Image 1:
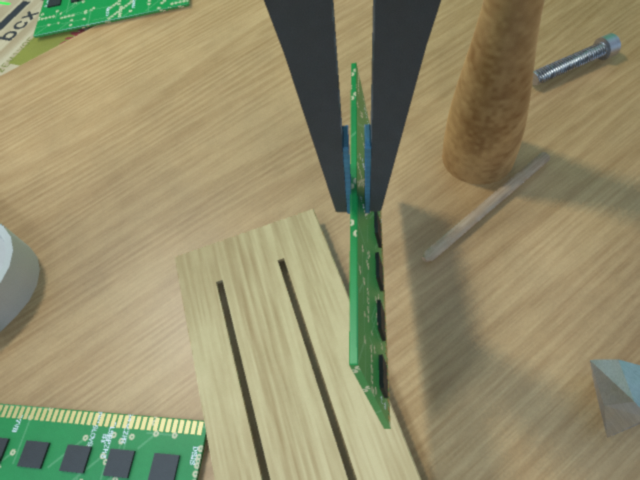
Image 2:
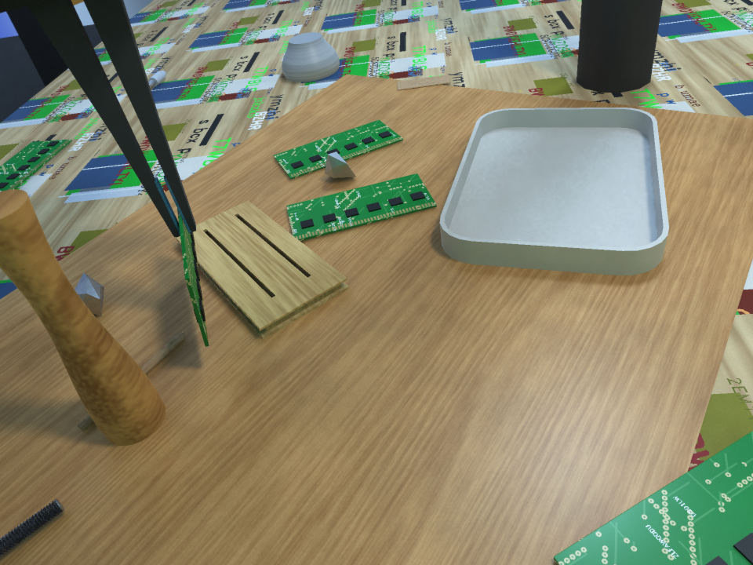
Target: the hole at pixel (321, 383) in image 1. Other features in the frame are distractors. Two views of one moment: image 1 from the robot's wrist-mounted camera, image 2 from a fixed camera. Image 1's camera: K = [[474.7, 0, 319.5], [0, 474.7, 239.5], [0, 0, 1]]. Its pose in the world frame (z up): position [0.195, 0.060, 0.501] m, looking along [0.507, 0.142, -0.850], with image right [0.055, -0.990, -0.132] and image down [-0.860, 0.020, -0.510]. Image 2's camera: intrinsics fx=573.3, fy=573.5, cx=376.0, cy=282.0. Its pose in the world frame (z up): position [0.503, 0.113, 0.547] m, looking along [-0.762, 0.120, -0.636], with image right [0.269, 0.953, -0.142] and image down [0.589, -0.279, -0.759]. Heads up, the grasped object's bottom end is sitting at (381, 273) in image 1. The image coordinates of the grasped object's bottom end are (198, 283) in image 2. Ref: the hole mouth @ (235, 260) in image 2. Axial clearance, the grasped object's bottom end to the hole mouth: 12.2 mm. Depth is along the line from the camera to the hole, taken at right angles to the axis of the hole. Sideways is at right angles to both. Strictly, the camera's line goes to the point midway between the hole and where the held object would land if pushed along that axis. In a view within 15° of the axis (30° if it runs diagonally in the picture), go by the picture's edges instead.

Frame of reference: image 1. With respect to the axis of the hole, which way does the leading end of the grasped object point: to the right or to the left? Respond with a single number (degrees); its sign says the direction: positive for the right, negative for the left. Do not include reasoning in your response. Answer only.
6
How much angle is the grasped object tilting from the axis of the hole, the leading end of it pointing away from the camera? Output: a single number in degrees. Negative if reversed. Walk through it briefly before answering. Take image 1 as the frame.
If it were straight, the grasped object would be seen about 27° from end-on
It's seen about 33° from end-on
Its top leans 33 - 27 = 6° further from the camera, so its leading end points nearer to the camera
Answer: -6
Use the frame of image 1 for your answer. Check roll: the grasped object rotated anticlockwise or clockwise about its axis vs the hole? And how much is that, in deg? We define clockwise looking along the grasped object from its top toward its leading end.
clockwise, 20°
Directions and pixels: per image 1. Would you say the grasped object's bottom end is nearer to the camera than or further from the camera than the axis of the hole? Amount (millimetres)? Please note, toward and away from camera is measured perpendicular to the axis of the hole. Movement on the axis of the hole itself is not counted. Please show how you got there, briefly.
Image 1: leading end at (381, 273), hole at (321, 383)
Image 2: leading end at (198, 283), hole at (235, 260)
Let g be the gap along the axis, d the offset away from image 1's camera, and s the offset to the right in image 1
s ≈ 23.9 mm
In image 1 it looks 19.0 mm out along the axis: 0.27 g + 0.92 d - 0.29 s = 19.0
In image 2 it looks -4.9 mm out along the axis: 0.83 g - 0.55 d - 0.06 s = -4.9
Solving: g = 12.1 mm, d = 24.6 mm
Answer: further, 24.6 mm
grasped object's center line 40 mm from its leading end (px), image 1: (355, 182)
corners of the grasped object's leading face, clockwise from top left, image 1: (374, 171), (379, 170), (390, 420), (383, 420)
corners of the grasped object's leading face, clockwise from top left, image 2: (190, 234), (193, 234), (208, 342), (205, 343)
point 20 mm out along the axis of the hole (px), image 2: (224, 231)
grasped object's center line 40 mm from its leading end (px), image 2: (180, 219)
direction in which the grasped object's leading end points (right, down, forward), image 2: [0.00, 0.73, 0.68]
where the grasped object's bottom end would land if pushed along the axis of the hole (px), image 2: (206, 301)
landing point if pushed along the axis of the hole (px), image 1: (382, 290)
